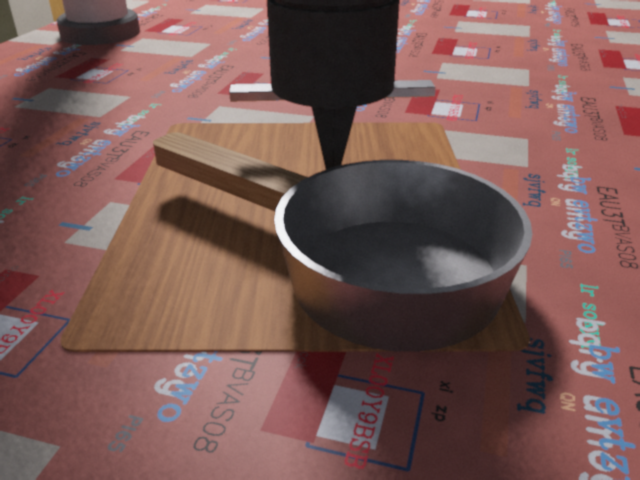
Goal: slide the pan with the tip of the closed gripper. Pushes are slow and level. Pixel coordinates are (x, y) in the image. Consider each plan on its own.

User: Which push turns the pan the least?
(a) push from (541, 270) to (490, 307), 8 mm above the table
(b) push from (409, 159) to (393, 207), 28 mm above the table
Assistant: (b)

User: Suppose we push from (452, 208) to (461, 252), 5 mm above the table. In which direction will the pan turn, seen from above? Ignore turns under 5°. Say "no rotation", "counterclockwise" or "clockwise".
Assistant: clockwise

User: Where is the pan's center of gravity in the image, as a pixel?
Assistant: (380, 250)

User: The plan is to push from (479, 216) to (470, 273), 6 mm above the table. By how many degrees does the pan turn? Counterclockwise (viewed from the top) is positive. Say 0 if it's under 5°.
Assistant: -35

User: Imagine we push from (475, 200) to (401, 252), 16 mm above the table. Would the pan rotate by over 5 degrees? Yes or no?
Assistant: Yes

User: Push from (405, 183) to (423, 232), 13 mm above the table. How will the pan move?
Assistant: It slides, and turns clockwise by about 20° (seen from above).

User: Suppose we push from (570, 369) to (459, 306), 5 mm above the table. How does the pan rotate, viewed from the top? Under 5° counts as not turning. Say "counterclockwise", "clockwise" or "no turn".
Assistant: no turn

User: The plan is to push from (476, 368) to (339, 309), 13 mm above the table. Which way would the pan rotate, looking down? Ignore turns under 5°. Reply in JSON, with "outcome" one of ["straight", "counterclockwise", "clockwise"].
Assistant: {"outcome": "clockwise"}
